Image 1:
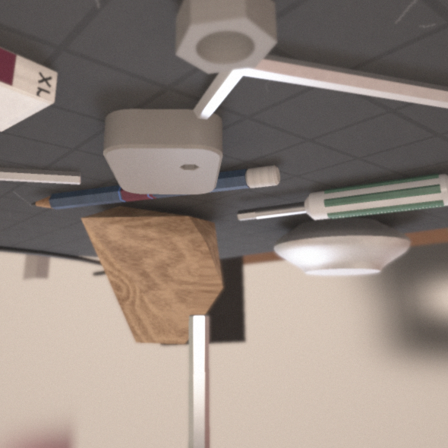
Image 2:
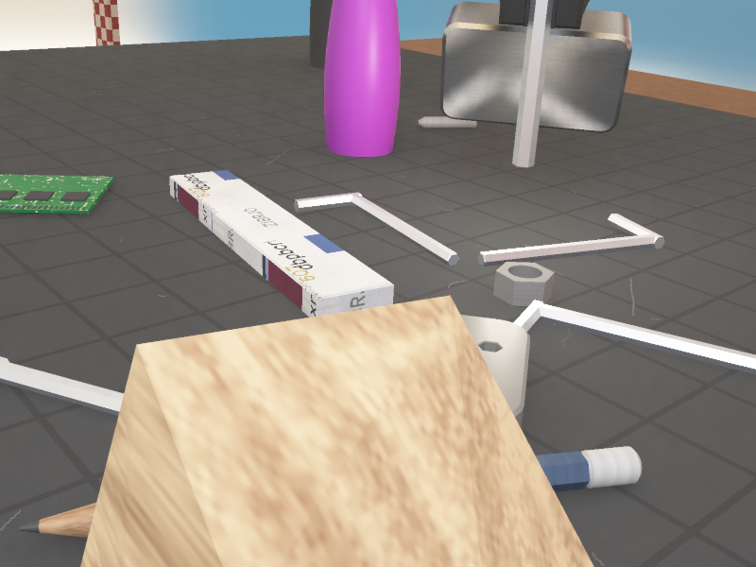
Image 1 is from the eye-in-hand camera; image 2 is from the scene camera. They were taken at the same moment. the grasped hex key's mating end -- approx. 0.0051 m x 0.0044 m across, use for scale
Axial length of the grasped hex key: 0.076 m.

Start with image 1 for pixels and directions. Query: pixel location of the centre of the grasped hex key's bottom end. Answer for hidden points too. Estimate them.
(198, 314)
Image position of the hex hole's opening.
(189, 167)
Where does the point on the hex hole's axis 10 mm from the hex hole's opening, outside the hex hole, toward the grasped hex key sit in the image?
(189, 199)
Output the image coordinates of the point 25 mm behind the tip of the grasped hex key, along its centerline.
(198, 424)
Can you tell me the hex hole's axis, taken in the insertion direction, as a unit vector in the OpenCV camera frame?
[0.01, -0.95, 0.30]
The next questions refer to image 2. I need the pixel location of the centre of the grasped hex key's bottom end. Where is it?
(522, 165)
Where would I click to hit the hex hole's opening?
(490, 346)
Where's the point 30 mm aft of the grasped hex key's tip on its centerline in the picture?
(538, 34)
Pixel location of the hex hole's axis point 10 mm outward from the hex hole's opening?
(494, 309)
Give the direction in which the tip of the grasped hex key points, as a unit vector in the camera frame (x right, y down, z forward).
[-0.05, 0.92, 0.39]
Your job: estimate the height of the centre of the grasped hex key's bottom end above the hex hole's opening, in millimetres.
43.2 mm
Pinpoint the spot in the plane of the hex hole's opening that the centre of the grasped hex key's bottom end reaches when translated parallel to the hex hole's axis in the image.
(503, 328)
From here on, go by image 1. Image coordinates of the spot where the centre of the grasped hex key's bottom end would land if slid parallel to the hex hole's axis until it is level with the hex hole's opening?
(198, 155)
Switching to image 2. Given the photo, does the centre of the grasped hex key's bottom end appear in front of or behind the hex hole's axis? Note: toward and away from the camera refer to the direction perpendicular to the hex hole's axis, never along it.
Behind
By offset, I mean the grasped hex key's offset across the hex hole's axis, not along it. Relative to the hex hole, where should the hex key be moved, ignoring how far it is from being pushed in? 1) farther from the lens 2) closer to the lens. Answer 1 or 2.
2
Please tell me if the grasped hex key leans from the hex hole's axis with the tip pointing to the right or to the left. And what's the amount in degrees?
0 degrees
